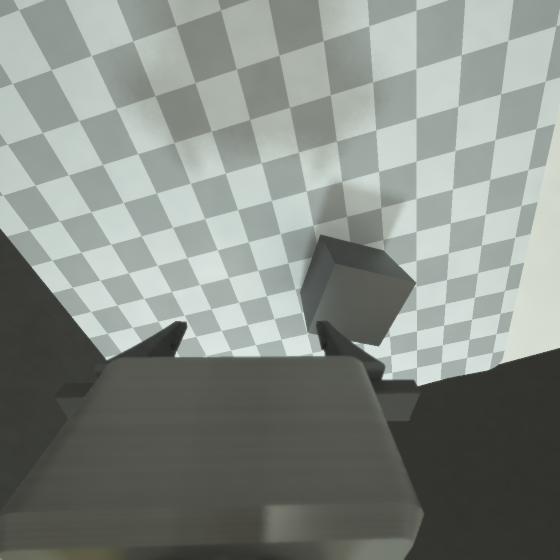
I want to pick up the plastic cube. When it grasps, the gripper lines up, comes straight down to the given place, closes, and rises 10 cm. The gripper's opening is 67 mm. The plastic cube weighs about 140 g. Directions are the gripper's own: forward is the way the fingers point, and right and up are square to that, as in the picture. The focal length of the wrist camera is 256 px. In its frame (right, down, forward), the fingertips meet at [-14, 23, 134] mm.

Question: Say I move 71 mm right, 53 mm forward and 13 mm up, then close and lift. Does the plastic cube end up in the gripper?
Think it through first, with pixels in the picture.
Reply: Open fingertips: [311, 260] and [407, 260]
Their height above the table: 31 mm
Way in: clear.
The fingers overlap it by 23 mm from their tips.
Width at the pads: 53 mm
Once gripped, the pads press on it about 20° from head-on.
Weight: about 140 g
Center of mass: [348, 288], 25 mm horizontally from the middle of where it's gripped
The pads can hold that.
Answer: Yes
